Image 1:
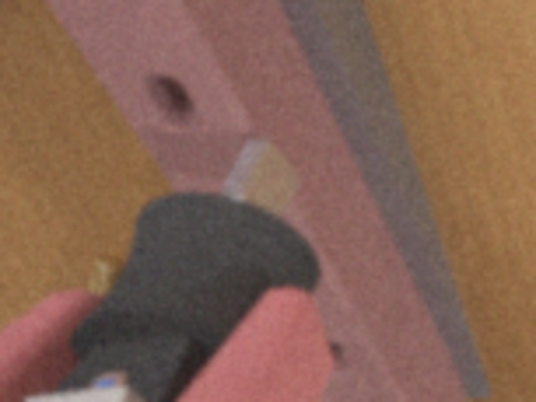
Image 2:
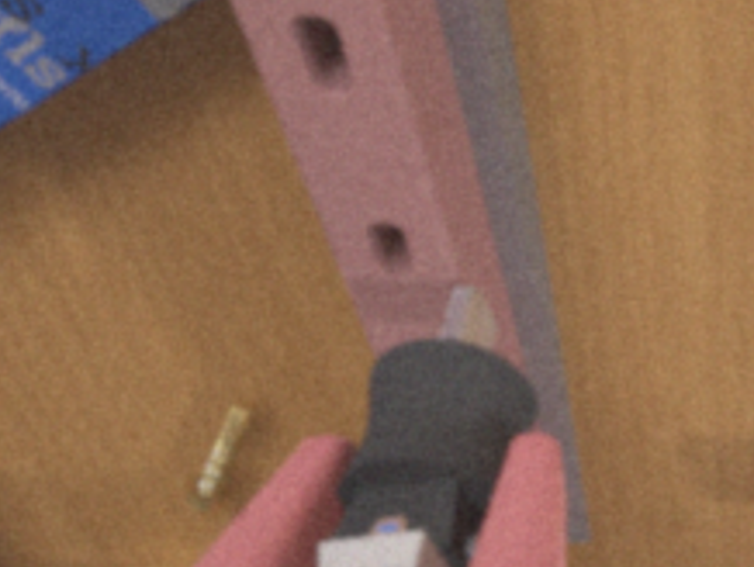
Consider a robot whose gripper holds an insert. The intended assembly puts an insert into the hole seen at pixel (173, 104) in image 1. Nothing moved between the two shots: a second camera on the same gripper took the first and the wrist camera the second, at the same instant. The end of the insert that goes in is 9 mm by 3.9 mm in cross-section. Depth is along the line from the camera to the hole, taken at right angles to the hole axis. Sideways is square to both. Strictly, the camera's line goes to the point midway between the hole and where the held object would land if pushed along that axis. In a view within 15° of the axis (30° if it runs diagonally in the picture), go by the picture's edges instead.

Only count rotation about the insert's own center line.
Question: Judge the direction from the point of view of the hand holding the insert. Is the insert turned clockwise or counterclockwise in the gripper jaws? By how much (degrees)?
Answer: counterclockwise, 10°
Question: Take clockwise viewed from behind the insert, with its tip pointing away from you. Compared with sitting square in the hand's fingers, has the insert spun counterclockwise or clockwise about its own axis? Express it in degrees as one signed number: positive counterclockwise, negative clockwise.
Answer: 10
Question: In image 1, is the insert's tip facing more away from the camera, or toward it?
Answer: away
